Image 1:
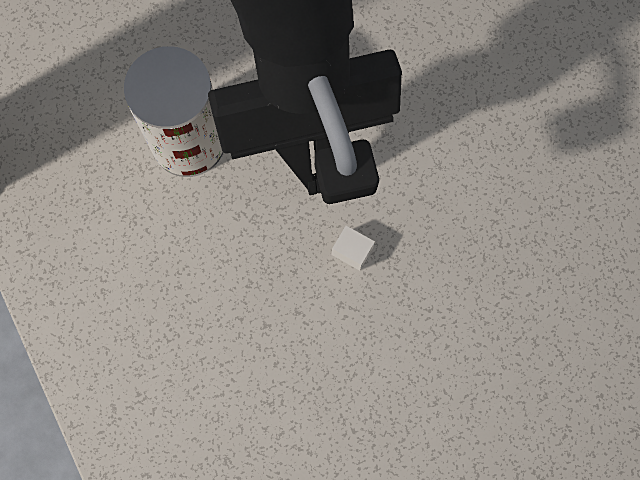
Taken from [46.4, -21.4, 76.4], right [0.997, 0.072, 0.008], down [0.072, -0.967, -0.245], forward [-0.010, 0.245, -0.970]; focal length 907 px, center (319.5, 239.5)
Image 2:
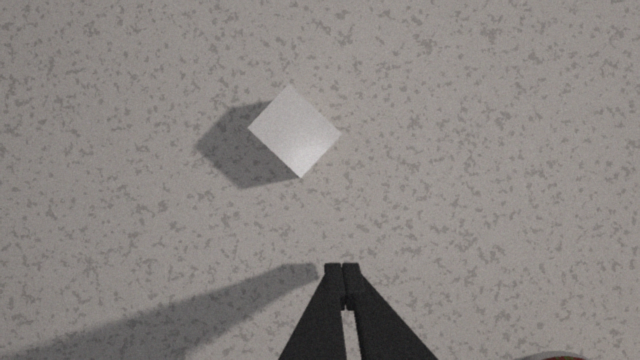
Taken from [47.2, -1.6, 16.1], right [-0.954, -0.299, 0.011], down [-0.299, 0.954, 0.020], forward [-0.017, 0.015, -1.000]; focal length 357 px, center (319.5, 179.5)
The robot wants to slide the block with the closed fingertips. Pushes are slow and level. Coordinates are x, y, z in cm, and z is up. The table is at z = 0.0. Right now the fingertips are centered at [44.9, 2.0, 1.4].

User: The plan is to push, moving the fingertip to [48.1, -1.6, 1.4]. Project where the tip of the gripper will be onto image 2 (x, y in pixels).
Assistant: [294, 166]

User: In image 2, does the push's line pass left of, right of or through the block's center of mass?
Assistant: Left of it

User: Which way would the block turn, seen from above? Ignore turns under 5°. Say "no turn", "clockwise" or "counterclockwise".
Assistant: clockwise

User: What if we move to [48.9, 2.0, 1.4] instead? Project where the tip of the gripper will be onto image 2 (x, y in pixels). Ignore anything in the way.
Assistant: [251, 243]

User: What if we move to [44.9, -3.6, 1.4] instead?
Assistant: [382, 143]
